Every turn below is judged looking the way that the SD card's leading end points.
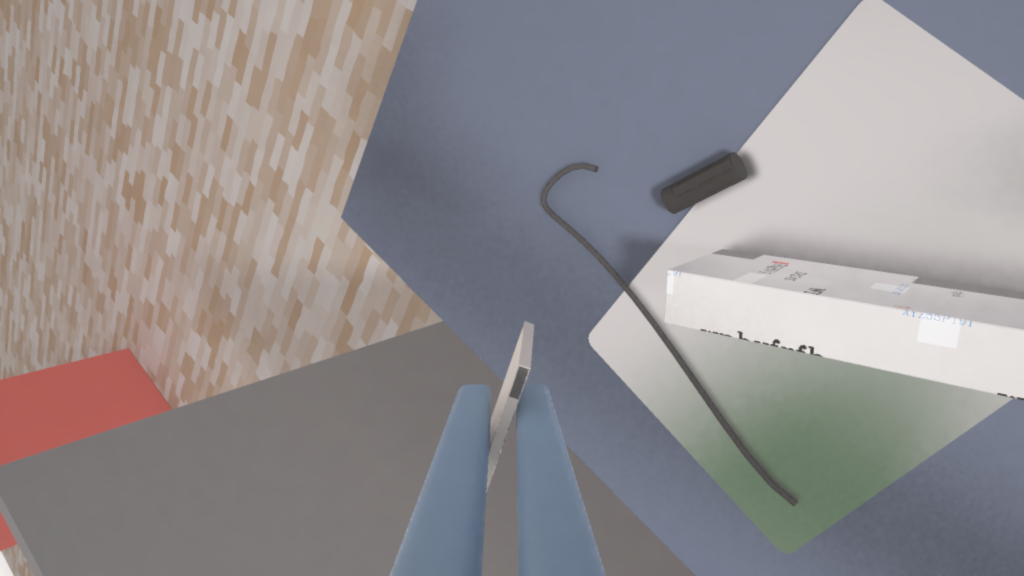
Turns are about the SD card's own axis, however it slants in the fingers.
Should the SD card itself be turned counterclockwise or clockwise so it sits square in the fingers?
Counterclockwise

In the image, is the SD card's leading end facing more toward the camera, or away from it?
Away

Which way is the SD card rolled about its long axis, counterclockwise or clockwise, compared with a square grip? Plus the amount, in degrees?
19° clockwise
